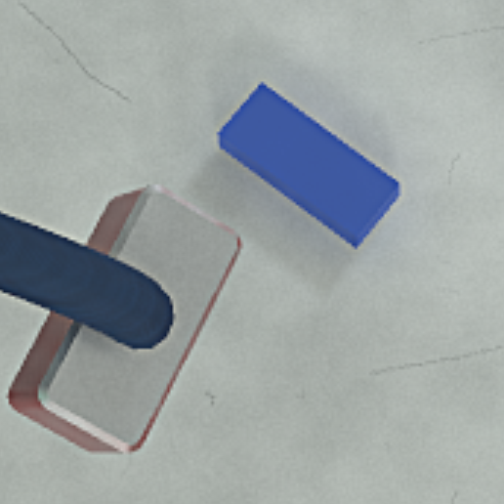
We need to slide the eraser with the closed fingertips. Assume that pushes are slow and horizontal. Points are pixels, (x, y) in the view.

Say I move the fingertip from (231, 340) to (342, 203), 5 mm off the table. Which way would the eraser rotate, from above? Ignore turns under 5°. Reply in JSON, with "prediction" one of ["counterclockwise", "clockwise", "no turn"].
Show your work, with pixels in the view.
In the view, it goes mostly up.
The center of mass is at (308, 165).
The push's line passes right of the center of mass.
Pushing up, right of the center of mass, turns it counterclockwise.
Answer: {"prediction": "counterclockwise"}
